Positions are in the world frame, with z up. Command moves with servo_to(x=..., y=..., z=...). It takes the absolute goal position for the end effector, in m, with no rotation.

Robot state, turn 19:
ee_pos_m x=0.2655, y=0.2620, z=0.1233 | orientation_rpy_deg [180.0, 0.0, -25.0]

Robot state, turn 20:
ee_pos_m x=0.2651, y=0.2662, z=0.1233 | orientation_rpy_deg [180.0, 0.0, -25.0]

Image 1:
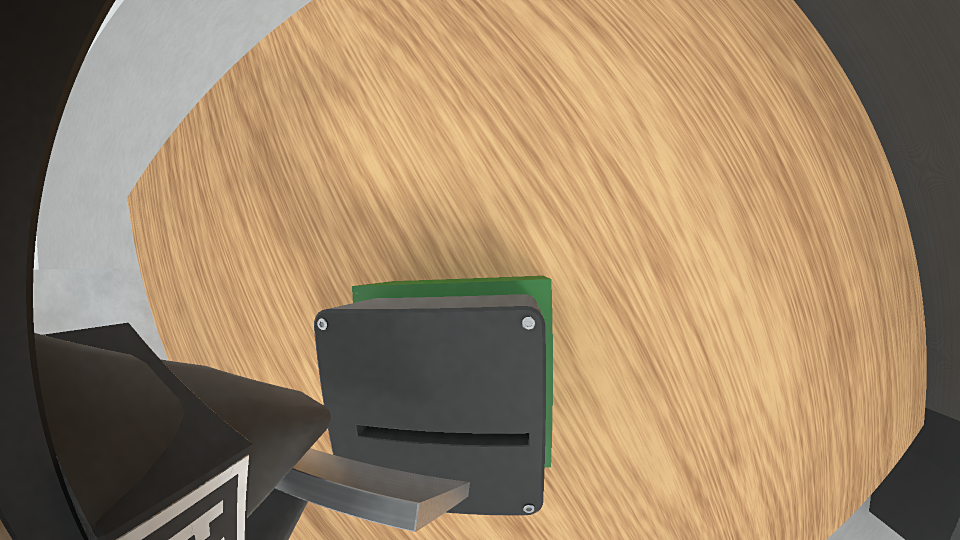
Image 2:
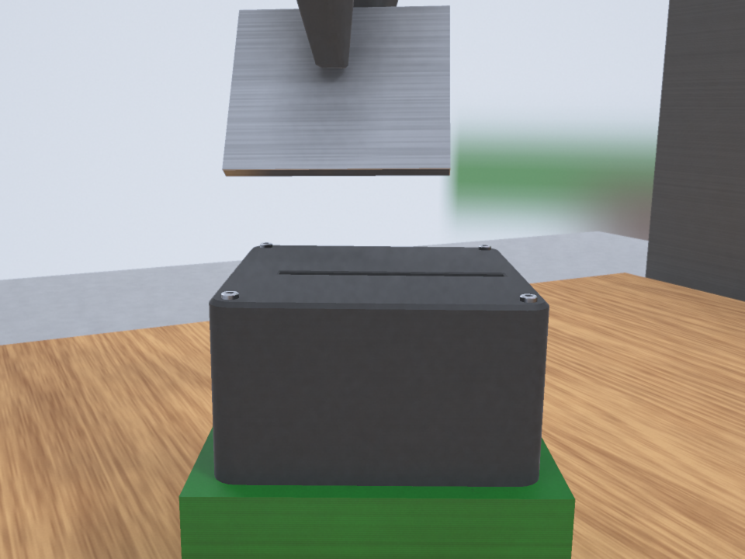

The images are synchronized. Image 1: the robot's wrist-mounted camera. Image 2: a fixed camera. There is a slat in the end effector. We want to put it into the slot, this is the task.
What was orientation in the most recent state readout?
[180.0, 0.0, -25.0]

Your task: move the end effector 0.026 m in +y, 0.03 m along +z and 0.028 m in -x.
servo_to(x=0.2371, y=0.2922, z=0.1533)

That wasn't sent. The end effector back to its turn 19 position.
servo_to(x=0.2655, y=0.2620, z=0.1233)

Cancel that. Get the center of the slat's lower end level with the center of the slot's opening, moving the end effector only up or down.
servo_to(x=0.2651, y=0.2662, z=0.0945)
